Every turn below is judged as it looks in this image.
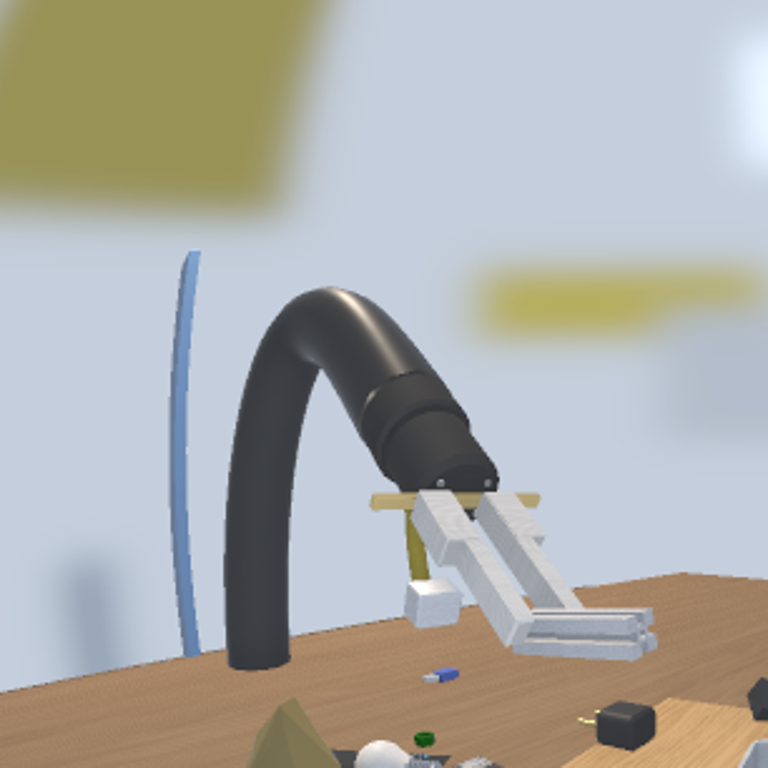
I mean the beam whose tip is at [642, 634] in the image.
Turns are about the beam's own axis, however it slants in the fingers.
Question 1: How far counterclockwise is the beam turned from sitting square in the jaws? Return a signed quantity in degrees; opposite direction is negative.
9
